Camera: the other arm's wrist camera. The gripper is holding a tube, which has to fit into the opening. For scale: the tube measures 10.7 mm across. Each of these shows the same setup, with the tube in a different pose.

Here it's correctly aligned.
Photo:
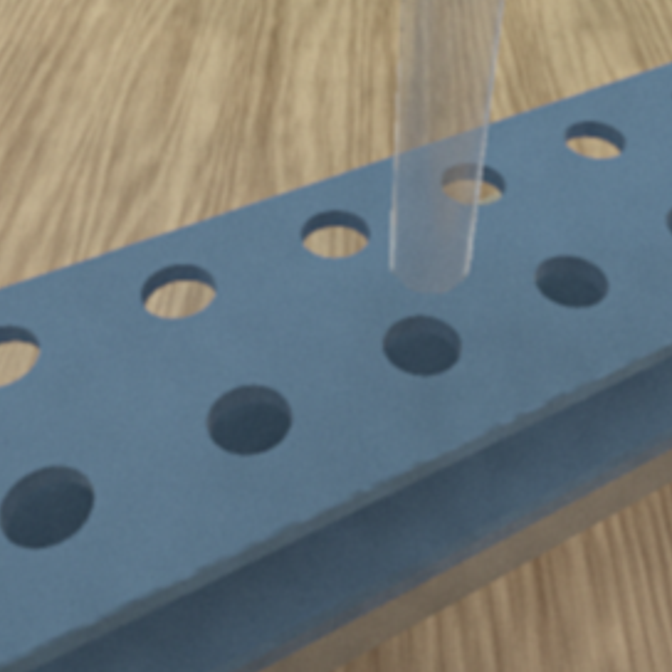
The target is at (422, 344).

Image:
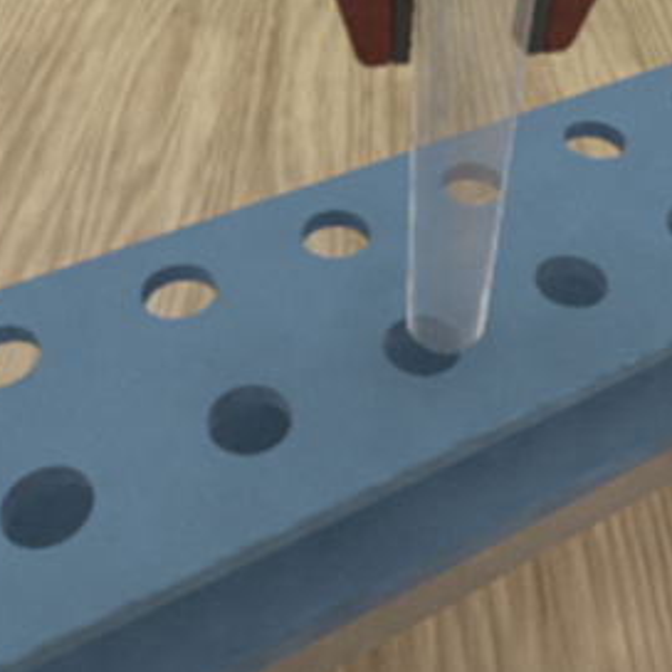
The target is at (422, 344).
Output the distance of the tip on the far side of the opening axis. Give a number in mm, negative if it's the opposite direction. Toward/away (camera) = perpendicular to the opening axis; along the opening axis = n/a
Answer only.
-2.9

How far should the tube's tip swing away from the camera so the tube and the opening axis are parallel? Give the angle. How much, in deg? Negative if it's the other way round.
-7

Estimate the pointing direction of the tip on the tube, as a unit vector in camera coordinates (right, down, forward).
[0.03, 0.61, 0.79]

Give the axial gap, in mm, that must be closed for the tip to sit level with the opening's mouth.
8.5 mm

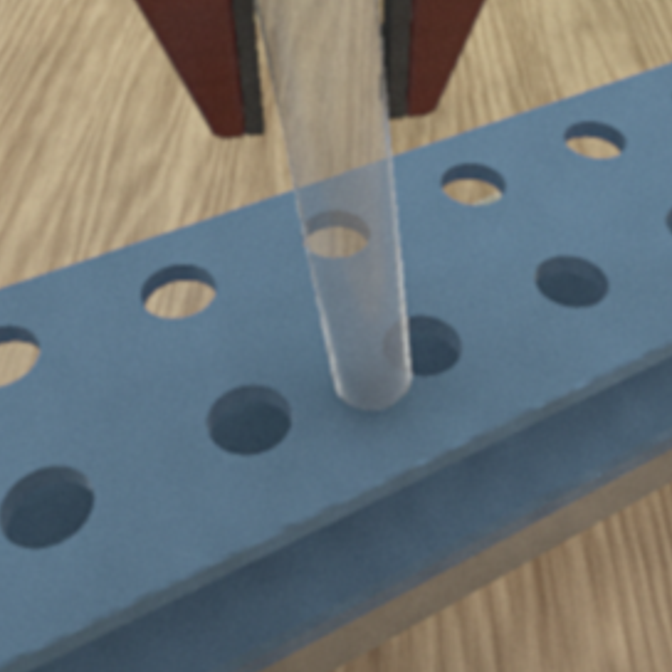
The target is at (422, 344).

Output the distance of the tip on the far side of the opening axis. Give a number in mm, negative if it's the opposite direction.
-9.7

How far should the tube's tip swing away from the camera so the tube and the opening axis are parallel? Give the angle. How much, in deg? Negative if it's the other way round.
-5

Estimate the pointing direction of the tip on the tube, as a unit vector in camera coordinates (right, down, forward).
[0.10, 0.65, 0.75]

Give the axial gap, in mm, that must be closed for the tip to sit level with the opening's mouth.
3.0 mm

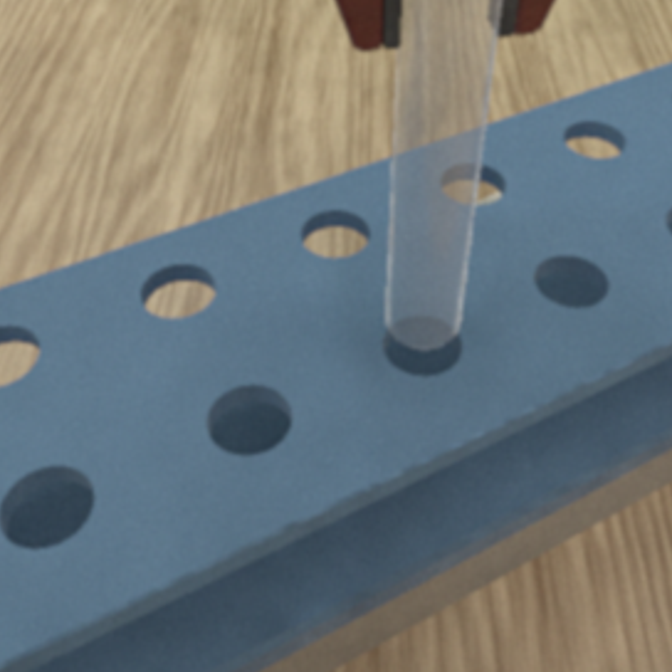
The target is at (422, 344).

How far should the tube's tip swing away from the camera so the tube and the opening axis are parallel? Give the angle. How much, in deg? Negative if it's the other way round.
0

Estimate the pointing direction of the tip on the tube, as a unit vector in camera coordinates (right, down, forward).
[0.00, 0.71, 0.71]

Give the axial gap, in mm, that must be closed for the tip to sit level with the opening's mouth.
4.7 mm

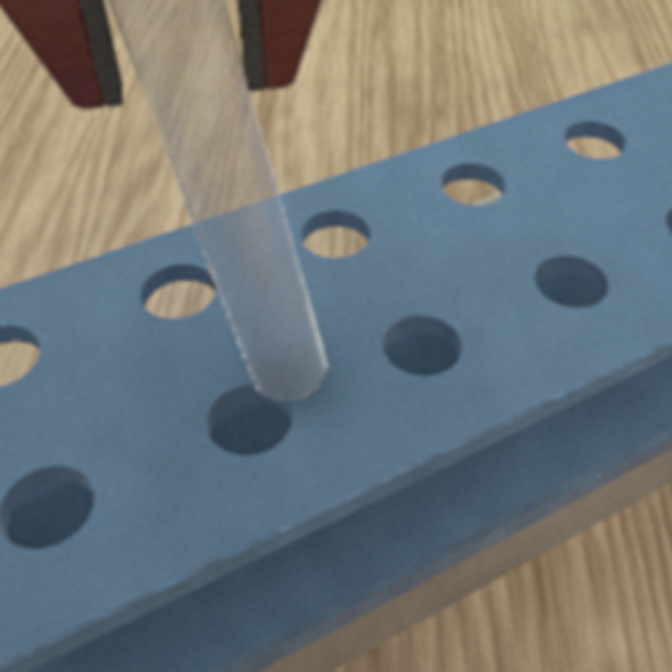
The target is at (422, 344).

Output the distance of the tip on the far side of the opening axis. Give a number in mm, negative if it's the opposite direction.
-7.7

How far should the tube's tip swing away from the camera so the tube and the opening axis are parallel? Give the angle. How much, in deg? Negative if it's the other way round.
2

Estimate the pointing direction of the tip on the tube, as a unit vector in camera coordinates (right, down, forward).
[0.16, 0.72, 0.67]

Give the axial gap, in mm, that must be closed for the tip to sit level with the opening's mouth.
2.5 mm

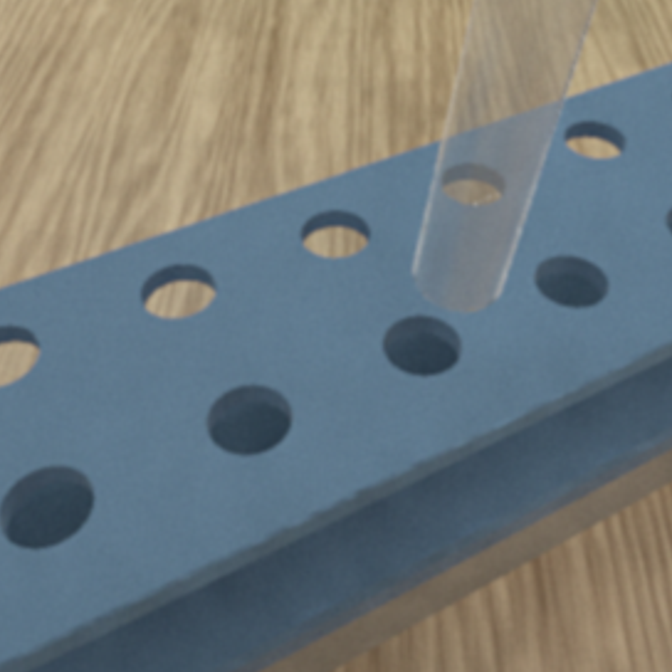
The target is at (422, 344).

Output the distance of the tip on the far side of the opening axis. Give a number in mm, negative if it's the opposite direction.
-11.7

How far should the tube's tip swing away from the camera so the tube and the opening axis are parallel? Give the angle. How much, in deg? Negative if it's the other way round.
2

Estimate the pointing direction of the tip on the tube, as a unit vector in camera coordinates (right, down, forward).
[-0.12, 0.72, 0.68]

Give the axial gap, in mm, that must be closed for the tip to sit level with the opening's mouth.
25.7 mm

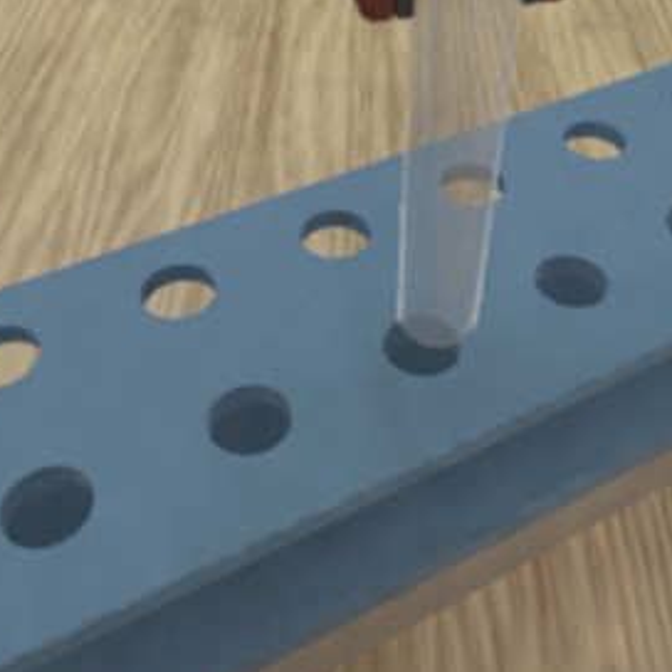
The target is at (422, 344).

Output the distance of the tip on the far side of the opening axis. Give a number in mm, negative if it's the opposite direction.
-5.1

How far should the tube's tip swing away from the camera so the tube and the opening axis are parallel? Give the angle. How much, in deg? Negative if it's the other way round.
-1

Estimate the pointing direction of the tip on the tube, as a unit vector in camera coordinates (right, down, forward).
[0.01, 0.70, 0.72]

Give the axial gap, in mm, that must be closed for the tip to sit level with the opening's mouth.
11.7 mm

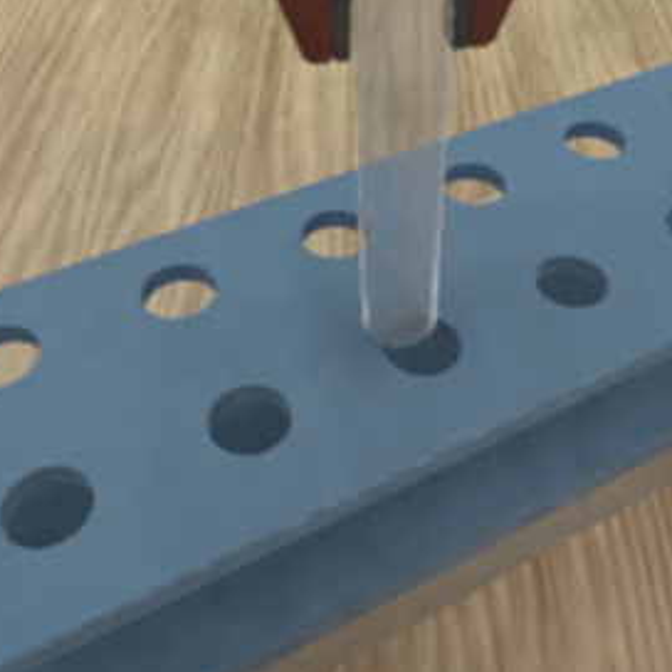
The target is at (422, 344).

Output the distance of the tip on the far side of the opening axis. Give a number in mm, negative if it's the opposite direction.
1.7

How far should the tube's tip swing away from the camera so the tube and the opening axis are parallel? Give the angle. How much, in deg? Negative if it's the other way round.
-2

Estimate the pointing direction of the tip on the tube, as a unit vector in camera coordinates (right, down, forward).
[0.03, 0.68, 0.73]

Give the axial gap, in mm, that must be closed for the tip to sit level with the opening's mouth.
3.1 mm
